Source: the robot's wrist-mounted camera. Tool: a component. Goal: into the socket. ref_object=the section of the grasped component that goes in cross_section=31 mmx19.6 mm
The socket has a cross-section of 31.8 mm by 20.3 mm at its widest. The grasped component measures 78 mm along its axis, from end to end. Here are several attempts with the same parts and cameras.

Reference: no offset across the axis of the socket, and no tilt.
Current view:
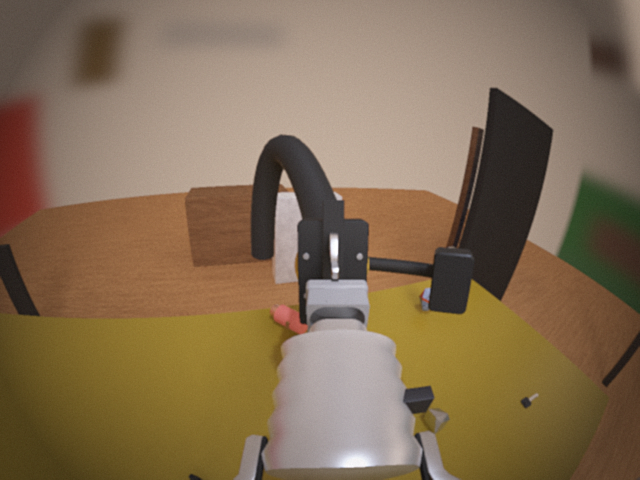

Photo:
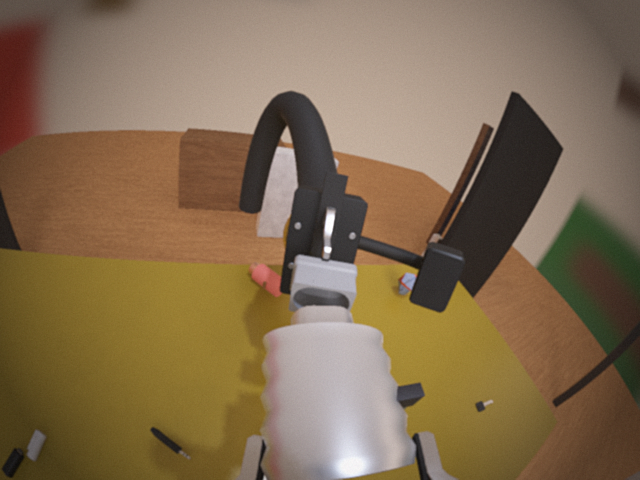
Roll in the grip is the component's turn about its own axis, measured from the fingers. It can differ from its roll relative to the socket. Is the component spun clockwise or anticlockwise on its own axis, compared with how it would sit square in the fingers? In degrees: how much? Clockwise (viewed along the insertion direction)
clockwise, 10°
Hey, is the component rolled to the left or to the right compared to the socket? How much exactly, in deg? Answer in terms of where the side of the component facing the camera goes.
left, 1°
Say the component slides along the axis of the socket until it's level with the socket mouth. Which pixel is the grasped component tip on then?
[322, 298]
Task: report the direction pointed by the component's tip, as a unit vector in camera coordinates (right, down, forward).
[-0.10, -0.56, 0.82]

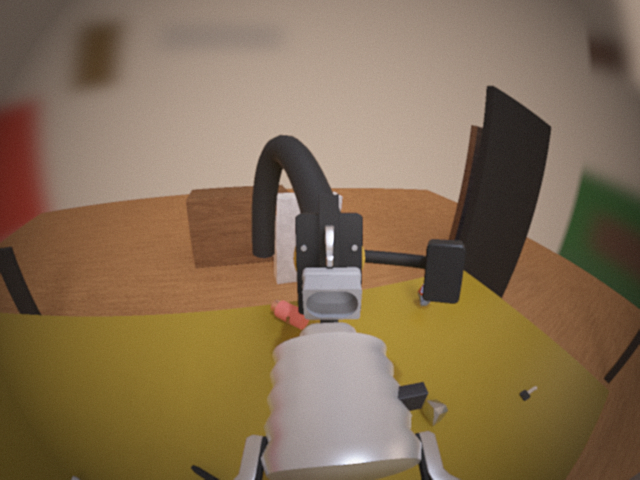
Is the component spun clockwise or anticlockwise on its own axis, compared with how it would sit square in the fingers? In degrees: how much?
0°
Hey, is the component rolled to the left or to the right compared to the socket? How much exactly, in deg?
right, 1°
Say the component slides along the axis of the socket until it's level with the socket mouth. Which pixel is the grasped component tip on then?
[328, 311]
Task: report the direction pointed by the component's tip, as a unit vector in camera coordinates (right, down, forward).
[-0.06, -0.34, 0.94]

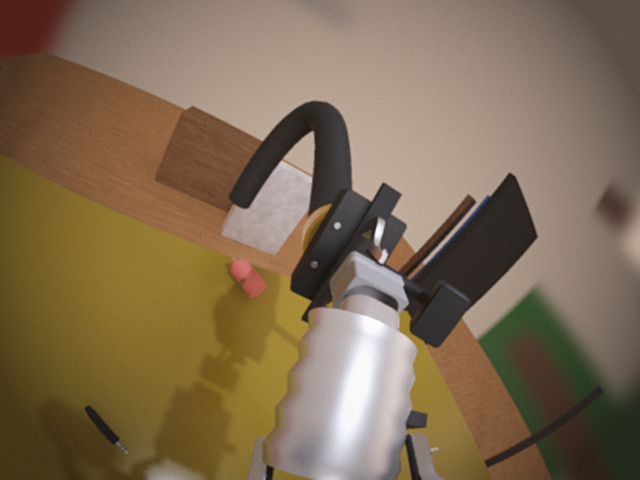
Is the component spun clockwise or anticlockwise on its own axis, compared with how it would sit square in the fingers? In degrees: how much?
clockwise, 29°
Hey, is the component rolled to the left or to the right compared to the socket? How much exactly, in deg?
right, 1°
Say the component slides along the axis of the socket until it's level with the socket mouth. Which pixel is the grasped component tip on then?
[368, 299]
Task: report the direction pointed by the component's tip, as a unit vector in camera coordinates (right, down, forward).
[0.26, -0.64, 0.72]

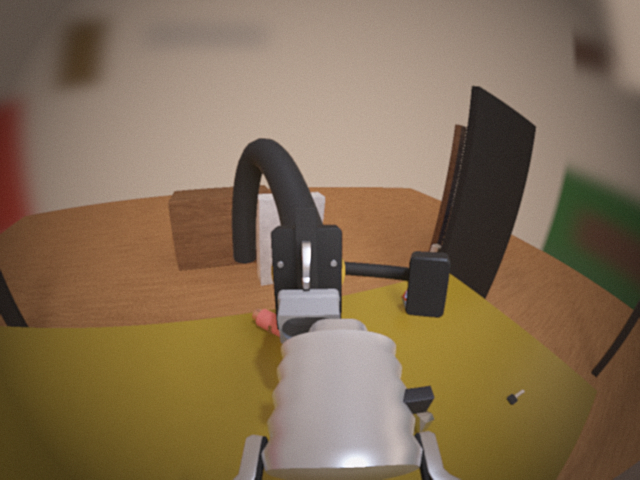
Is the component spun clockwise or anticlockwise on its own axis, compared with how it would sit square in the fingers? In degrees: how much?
0°
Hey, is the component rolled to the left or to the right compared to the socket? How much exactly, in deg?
0°
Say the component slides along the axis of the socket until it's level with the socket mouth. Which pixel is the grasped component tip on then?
[336, 321]
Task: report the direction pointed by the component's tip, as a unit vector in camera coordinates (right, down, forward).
[0.02, -0.39, 0.92]

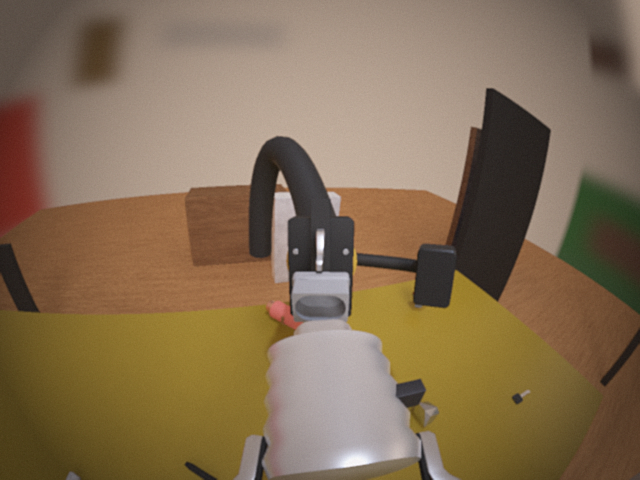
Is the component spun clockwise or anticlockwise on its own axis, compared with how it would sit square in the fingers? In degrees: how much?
0°
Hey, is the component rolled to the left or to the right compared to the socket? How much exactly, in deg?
0°
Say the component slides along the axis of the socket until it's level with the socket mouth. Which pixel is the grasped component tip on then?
[323, 306]
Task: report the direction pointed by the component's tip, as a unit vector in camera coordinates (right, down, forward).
[-0.10, -0.38, 0.92]

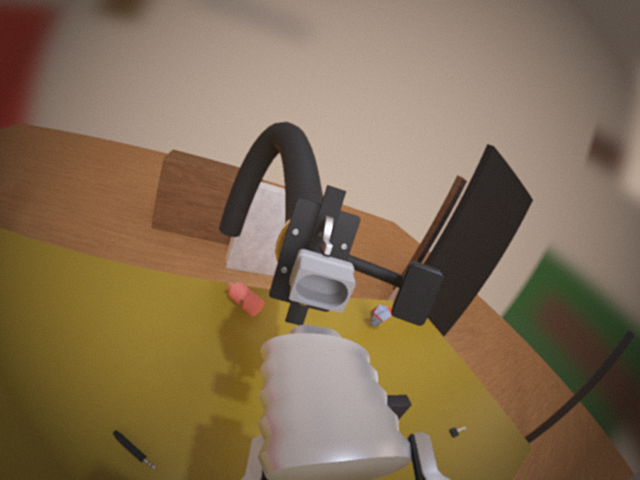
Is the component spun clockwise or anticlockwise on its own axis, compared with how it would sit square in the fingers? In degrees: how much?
clockwise, 19°
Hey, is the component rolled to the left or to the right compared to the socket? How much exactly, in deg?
right, 1°
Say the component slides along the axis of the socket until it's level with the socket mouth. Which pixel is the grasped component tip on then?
[313, 313]
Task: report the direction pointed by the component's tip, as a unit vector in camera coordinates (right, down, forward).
[-0.15, -0.30, 0.94]

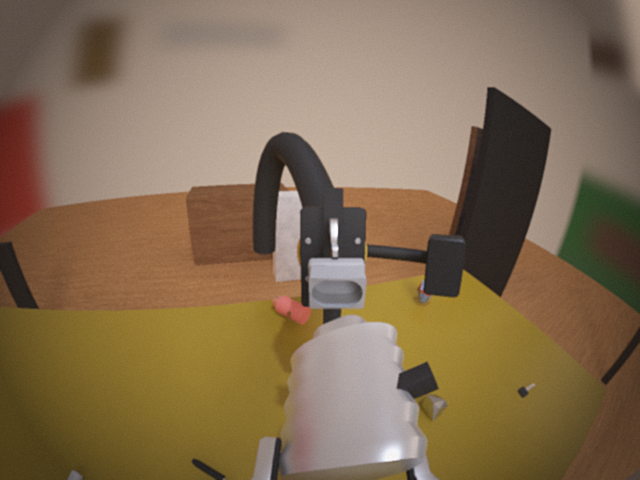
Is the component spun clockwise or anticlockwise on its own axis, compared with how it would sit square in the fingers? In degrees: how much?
anticlockwise, 30°
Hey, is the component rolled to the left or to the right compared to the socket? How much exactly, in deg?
left, 30°
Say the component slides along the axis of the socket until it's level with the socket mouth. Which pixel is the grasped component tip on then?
[338, 300]
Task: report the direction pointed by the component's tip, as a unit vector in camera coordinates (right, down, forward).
[0.02, -0.39, 0.92]
